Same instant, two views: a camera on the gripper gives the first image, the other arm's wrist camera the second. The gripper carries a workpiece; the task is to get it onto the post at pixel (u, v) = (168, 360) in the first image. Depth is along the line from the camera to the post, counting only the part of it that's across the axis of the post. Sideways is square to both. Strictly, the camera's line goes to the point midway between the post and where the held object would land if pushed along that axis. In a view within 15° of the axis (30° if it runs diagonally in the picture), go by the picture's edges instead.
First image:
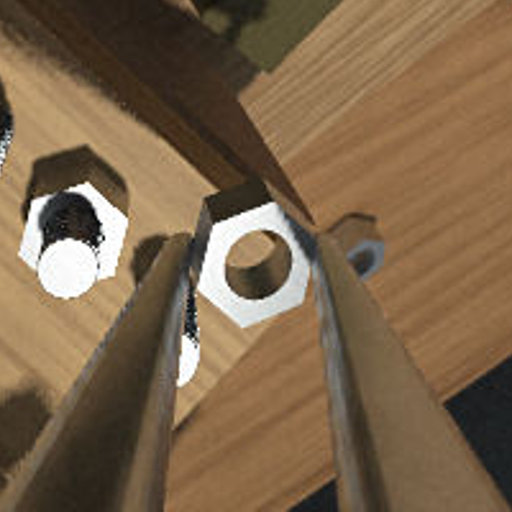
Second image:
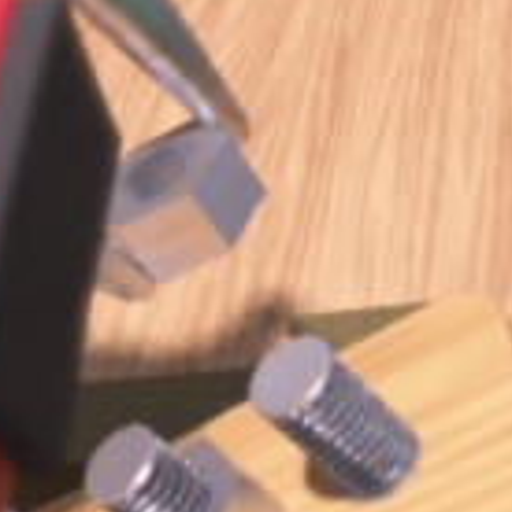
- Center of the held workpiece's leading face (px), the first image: (246, 234)
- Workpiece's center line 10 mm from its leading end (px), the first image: (258, 264)
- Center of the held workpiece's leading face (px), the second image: (198, 226)
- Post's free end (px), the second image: (287, 374)
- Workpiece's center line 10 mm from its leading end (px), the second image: (158, 172)
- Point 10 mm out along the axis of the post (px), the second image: (236, 326)
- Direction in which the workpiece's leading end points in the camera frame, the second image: [0.41, 0.76, 0.51]
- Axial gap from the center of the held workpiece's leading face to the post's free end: 5.7 mm
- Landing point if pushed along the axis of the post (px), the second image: (223, 252)
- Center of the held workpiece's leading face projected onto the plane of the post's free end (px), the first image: (243, 218)
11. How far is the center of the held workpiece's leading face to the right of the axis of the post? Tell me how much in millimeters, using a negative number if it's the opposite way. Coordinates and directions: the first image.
16.3
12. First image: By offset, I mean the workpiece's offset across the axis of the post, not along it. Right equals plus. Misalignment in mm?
16.3 mm
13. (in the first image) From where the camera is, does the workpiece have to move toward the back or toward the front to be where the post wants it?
back
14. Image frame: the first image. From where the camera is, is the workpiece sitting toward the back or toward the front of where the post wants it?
front
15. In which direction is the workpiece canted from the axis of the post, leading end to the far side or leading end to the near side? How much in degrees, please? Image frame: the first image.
Near side, 1 deg
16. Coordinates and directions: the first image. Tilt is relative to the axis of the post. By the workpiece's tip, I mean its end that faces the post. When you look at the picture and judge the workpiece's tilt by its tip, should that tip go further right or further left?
The tip should go further right.
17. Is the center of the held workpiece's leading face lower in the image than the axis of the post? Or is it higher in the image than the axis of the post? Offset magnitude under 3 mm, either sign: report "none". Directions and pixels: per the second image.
Higher
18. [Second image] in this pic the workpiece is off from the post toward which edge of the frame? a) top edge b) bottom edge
a
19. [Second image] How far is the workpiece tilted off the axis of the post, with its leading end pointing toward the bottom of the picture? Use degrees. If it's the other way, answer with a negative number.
7
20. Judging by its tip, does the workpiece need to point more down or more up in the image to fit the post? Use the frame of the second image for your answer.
up
